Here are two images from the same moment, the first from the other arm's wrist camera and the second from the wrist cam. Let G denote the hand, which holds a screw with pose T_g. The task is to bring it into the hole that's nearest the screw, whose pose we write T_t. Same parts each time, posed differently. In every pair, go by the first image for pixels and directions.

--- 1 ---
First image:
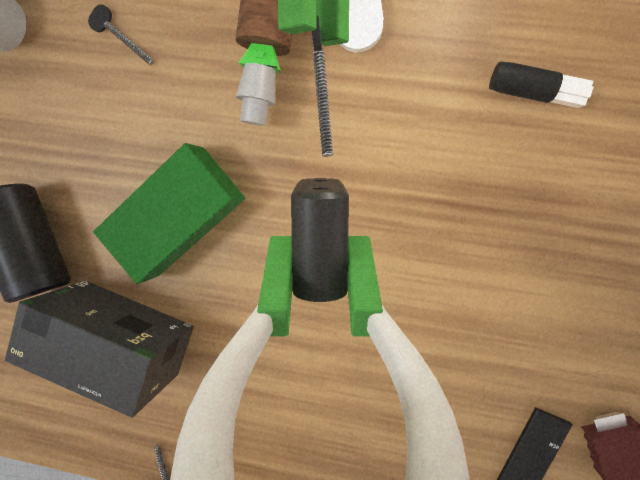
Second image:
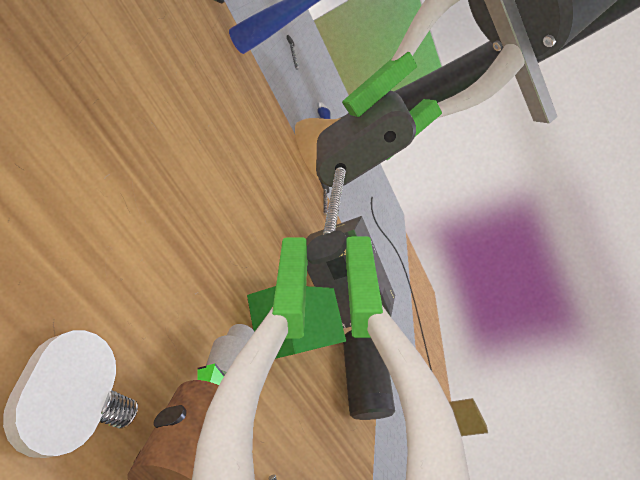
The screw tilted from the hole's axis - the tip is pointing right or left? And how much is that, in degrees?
5° right
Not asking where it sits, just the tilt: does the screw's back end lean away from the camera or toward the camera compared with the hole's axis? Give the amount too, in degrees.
14° away
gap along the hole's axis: 8.4 mm

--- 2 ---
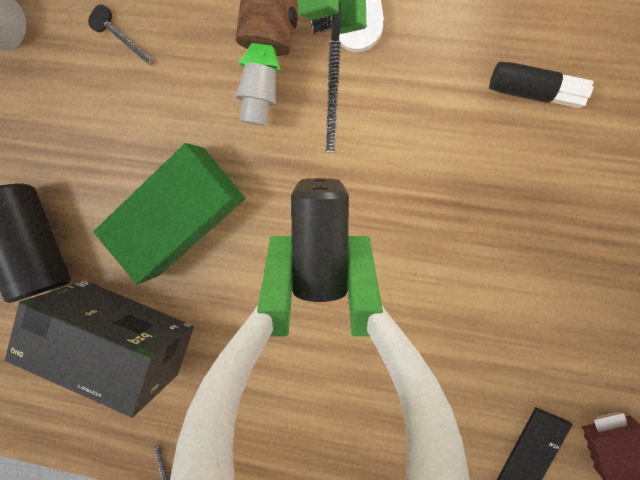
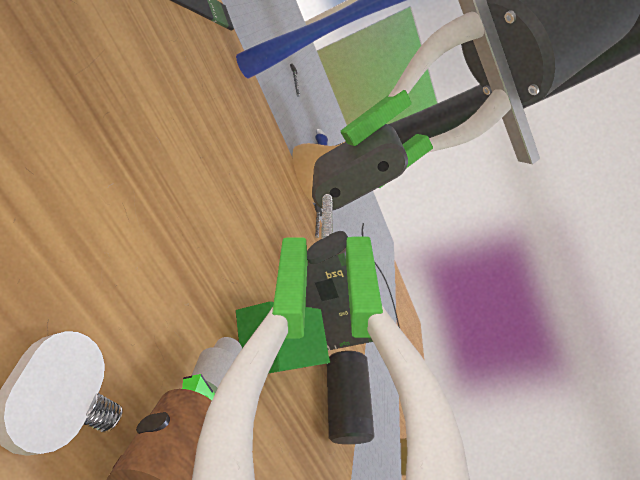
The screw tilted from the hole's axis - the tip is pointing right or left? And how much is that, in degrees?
2° left
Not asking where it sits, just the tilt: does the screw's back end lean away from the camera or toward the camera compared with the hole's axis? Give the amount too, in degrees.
1° toward
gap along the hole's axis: 9.4 mm

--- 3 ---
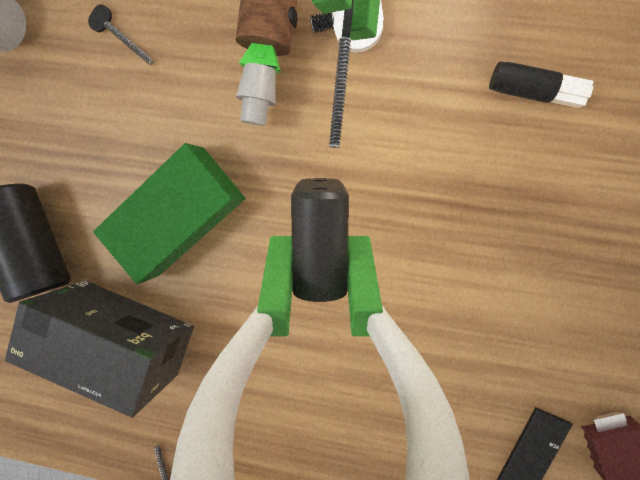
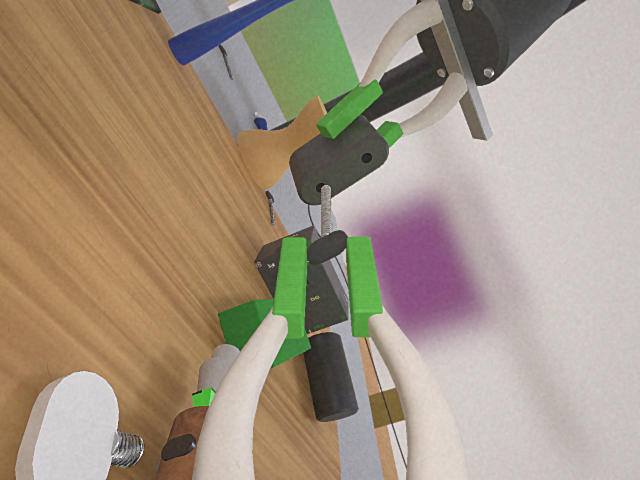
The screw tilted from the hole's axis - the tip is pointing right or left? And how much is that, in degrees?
6° left
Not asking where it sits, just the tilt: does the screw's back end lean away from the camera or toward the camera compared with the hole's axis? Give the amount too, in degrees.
10° away
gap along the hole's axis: 11.2 mm

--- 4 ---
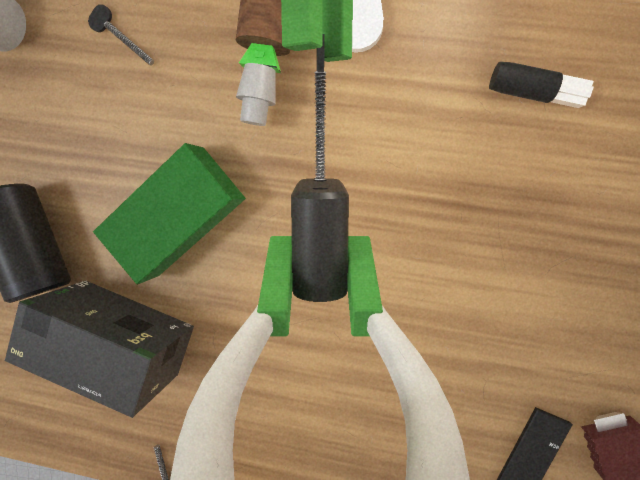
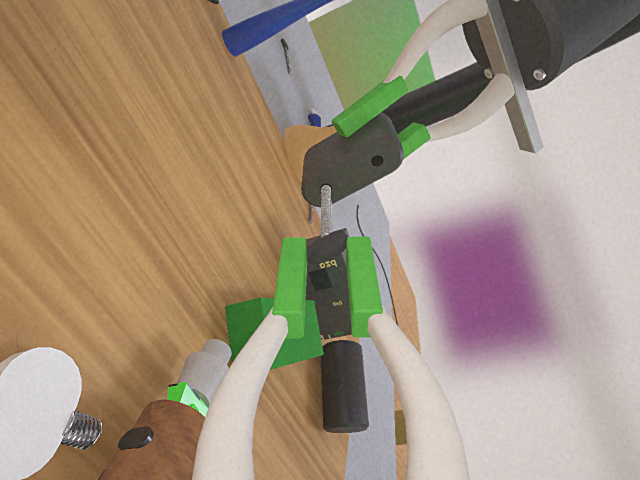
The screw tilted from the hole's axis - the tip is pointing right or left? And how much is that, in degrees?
0°
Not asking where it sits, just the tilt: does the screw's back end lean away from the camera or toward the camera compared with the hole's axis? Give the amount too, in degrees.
0°
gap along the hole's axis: 0.1 mm

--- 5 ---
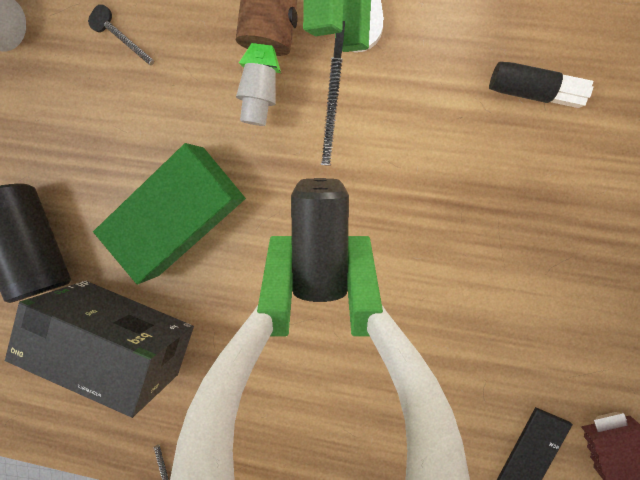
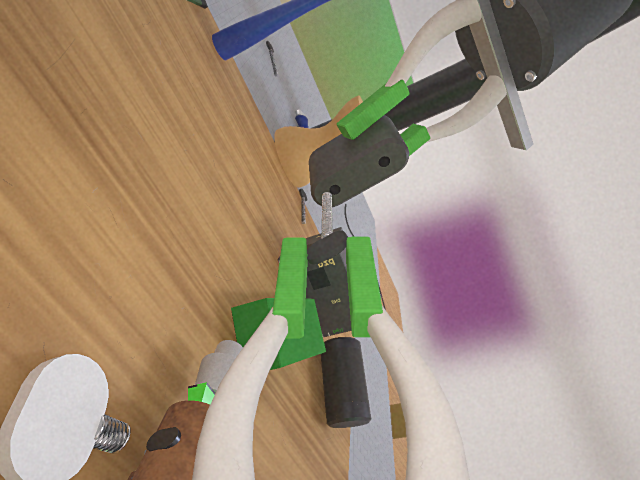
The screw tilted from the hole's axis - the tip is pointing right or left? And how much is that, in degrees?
6° left
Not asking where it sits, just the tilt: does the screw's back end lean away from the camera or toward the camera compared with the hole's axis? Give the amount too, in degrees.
1° away
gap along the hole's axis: 5.0 mm
